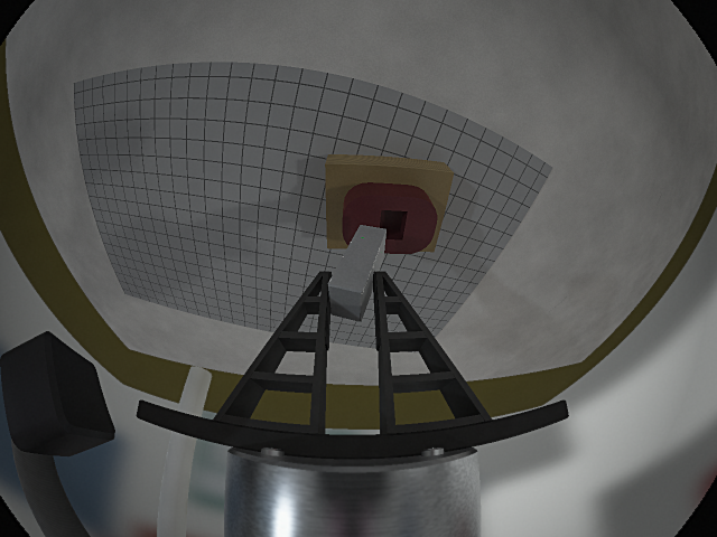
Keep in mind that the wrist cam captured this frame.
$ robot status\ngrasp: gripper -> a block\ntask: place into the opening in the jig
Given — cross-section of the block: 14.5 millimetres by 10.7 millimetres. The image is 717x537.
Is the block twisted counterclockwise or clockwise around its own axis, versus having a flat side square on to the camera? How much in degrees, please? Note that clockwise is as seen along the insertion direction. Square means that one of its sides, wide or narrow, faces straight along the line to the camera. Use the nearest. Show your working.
Across its leading end, its midline runs from (361, 239) to (384, 243)
Square to the camera, that would run from (361, 236) to (383, 246)
So it's rolled about 16° counterclockwise
So: Counterclockwise, 16°
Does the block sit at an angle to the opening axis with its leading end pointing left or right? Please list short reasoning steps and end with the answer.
Leading end at (372, 241)
30 mm back along its center line: (350, 291)
If it were straight, that would be at (377, 295)
The difference has a component of 25.9 px left
At about 3.05 px/mm, that's 25.9 / 3.05 = 8.5 mm
Its rear end leans asin(8.5 / 30) = 16° that way, so its leading end points right
So: Right
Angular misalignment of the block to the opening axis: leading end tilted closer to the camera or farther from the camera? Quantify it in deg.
Farther, 5°
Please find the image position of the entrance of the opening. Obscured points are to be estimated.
(392, 225)
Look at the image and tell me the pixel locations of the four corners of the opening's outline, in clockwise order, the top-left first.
(381, 210), (407, 211), (402, 240), (378, 239)
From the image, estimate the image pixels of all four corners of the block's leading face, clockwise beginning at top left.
(361, 225), (385, 229), (383, 256), (360, 252)
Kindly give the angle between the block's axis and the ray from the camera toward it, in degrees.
36°
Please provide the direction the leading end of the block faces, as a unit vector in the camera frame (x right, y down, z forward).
[0.29, -0.63, 0.72]
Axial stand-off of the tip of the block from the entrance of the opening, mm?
12.2 mm
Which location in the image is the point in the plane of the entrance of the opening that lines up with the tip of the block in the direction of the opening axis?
(371, 225)
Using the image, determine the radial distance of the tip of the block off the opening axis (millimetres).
9.8 mm
